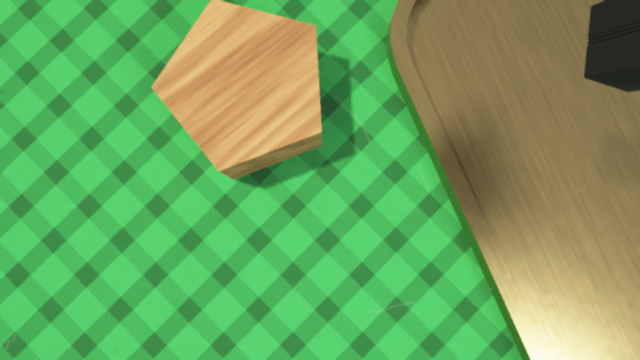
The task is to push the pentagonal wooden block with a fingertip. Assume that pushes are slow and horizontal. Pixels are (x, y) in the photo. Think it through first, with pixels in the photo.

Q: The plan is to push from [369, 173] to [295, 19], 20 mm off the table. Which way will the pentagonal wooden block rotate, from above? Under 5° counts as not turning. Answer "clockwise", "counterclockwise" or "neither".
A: Center of mass: [249, 93]
Looking along the push, its line passes 29 mm right of the center of mass.
Pushing on the right turns it counterclockwise.
Answer: counterclockwise
